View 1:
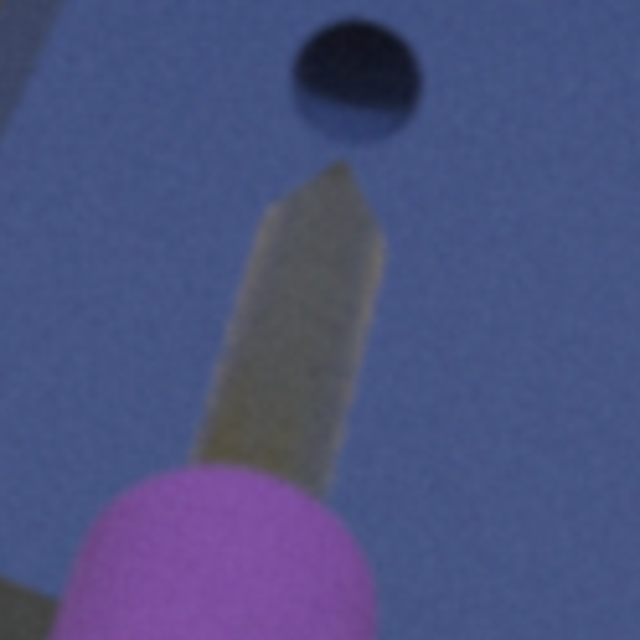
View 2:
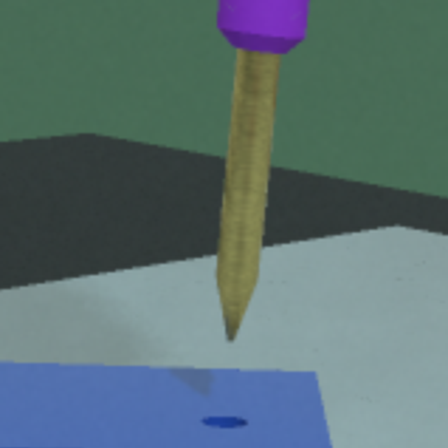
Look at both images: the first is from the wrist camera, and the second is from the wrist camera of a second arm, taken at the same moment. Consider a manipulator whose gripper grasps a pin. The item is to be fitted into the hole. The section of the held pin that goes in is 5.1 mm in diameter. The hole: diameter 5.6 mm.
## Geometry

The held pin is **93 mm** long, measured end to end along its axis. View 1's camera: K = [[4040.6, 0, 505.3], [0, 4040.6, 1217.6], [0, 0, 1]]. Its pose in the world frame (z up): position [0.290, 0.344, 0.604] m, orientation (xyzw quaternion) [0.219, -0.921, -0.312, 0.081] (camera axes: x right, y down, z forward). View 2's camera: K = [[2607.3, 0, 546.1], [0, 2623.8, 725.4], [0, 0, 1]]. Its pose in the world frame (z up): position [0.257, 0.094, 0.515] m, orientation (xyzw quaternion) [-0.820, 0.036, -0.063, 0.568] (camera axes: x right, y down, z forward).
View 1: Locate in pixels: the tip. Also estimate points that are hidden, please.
(342, 169)
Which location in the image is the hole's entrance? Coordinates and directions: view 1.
(356, 83)
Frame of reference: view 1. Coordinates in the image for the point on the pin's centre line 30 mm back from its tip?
(247, 521)
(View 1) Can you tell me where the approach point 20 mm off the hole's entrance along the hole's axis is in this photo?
(348, 283)
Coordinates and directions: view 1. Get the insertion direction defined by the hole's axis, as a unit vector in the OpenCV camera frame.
[-0.01, -0.61, 0.79]
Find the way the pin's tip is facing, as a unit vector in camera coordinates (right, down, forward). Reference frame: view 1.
[0.08, -0.61, 0.79]
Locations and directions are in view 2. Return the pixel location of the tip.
(230, 341)
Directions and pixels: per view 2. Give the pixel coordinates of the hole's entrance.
(224, 422)
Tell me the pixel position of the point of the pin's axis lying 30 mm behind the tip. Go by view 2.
(255, 85)
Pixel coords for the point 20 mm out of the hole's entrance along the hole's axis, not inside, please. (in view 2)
(227, 256)
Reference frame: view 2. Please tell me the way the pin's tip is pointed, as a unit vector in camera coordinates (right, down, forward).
[-0.13, 0.95, 0.29]
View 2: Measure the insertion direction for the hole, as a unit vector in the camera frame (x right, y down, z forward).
[-0.06, 0.94, 0.35]
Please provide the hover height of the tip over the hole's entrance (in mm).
9.8 mm
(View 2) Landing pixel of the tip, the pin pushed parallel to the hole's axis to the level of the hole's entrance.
(228, 422)
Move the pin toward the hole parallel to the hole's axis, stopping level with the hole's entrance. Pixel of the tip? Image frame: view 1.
(346, 75)
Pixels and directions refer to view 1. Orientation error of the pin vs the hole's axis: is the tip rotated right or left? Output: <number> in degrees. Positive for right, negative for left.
5
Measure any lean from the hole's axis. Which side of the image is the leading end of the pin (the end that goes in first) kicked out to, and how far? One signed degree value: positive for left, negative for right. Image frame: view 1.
-5°
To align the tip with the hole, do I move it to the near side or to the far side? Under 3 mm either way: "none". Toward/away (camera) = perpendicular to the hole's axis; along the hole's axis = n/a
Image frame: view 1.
none
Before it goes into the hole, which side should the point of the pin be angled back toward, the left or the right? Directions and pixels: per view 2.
It should be angled back toward the right.
